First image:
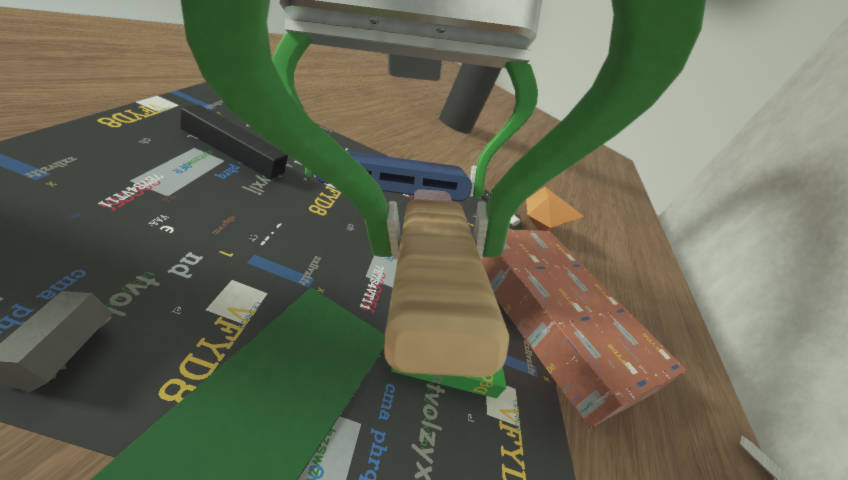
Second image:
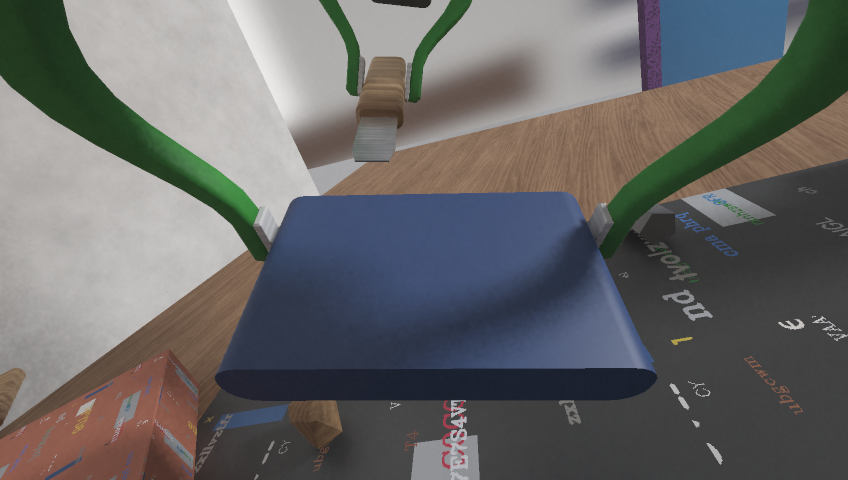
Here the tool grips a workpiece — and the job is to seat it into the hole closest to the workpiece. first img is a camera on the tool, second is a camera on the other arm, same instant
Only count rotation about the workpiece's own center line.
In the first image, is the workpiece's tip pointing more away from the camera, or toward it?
Away

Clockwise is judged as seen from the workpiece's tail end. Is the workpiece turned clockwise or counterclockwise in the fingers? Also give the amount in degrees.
5° clockwise

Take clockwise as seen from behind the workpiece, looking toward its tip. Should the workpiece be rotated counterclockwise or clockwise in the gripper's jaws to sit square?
Counterclockwise

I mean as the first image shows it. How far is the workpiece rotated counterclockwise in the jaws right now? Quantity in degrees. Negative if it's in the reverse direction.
-5
